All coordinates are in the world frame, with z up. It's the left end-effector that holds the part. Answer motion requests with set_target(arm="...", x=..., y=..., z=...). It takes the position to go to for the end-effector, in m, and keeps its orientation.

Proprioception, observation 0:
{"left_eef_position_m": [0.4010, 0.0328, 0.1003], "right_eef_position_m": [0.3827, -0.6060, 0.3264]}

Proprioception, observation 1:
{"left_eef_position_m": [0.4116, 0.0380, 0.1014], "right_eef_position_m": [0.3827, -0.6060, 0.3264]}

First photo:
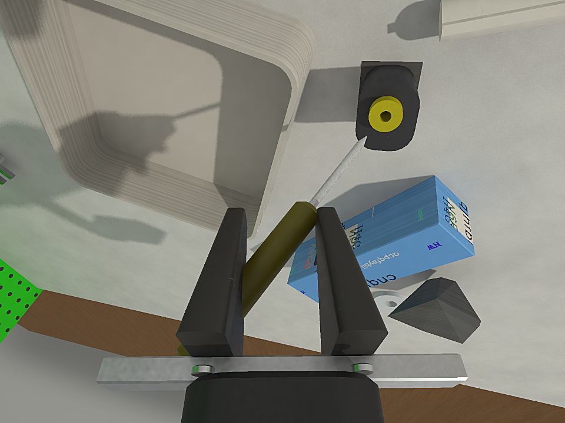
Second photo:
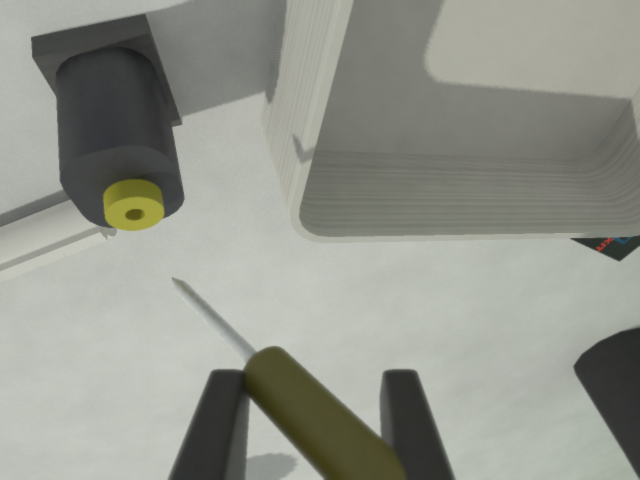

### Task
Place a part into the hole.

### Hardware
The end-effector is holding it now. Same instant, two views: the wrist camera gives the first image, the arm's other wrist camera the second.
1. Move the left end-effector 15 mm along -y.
set_target(arm="left", x=0.4116, y=0.0230, z=0.1014)
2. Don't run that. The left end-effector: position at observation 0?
[0.4010, 0.0328, 0.1003]
